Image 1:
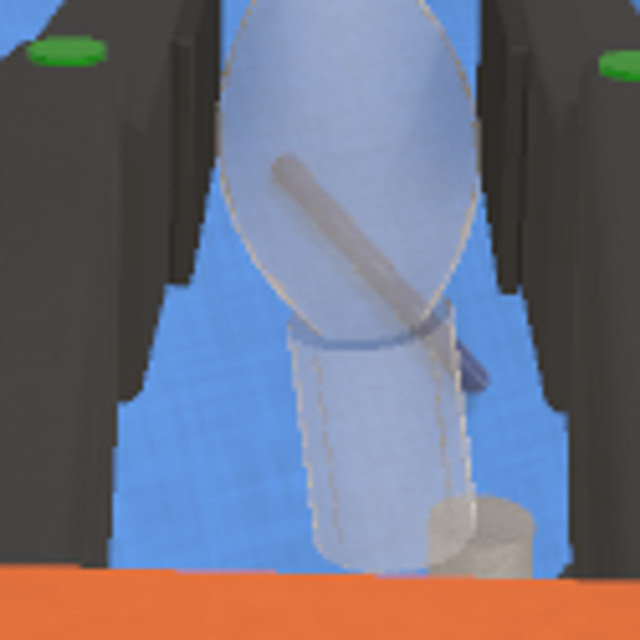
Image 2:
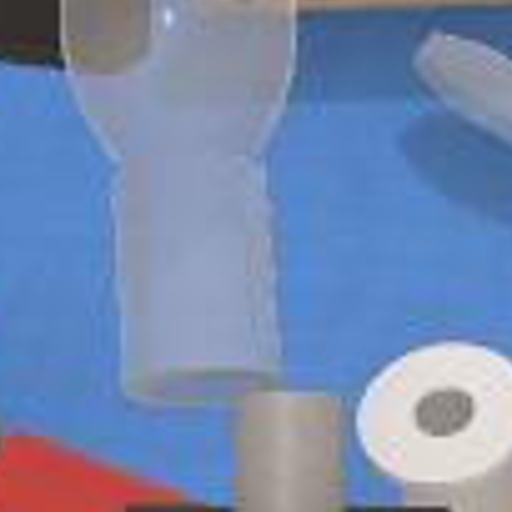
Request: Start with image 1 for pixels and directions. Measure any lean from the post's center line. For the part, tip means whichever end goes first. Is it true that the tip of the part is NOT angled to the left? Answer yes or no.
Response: yes
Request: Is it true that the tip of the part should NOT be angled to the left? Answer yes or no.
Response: no
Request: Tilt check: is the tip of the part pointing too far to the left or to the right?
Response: right
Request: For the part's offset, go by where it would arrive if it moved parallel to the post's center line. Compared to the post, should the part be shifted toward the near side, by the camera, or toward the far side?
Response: Toward the far side, 4.8 mm.
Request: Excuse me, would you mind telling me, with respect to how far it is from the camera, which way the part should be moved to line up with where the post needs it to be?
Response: Farther from the camera
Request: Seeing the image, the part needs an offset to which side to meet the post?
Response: The right
